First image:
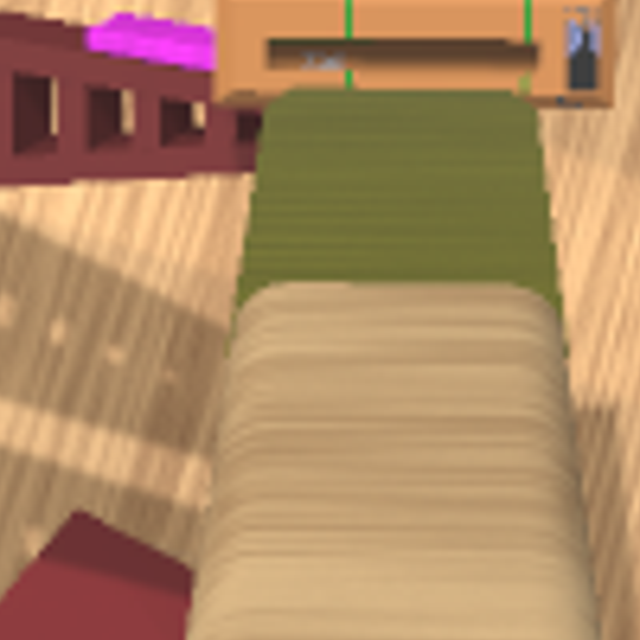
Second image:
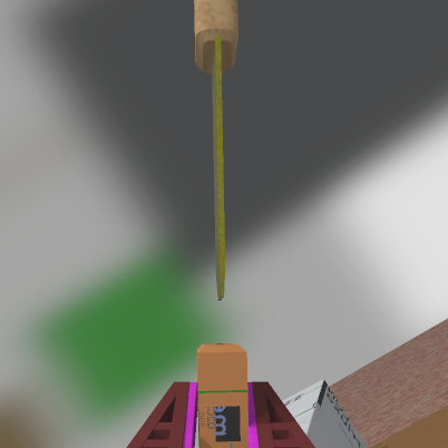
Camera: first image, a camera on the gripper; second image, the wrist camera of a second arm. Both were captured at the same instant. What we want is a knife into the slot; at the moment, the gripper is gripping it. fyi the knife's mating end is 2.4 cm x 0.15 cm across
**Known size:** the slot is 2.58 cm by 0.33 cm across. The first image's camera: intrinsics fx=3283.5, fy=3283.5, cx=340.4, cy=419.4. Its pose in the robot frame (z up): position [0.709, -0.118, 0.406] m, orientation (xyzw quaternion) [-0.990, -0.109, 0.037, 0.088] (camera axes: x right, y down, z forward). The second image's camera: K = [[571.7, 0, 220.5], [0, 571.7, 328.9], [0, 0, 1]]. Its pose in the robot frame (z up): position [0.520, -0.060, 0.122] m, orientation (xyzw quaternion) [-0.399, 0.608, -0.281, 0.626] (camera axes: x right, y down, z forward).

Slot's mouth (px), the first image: [401, 55]
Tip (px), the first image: [401, 92]
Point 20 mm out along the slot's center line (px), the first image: [401, 114]
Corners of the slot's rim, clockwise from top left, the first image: [264, 37], [540, 40], [539, 74], [264, 70]
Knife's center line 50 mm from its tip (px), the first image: [399, 268]
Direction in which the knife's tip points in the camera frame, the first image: [0.02, -0.36, 0.93]
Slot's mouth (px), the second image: [221, 344]
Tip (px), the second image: [220, 298]
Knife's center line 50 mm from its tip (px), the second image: [217, 123]
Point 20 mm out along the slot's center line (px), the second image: [220, 273]
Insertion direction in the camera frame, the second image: [0.02, 1.00, -0.01]
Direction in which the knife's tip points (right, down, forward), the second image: [0.02, 1.00, -0.01]
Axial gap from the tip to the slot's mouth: 12.9 mm
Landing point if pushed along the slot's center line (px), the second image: [221, 344]
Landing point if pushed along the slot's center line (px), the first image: [401, 55]

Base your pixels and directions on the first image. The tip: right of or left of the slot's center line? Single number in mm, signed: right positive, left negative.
0.0
